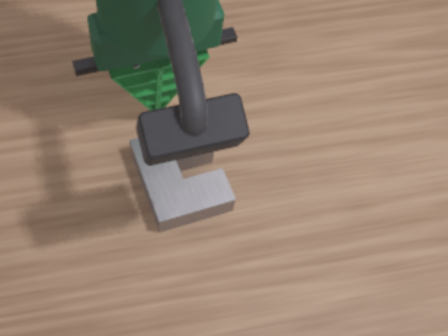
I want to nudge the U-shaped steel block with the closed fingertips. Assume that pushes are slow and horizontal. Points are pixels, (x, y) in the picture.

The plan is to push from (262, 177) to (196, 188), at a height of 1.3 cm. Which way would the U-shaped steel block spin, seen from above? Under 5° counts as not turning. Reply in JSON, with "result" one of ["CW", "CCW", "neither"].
{"result": "CW"}
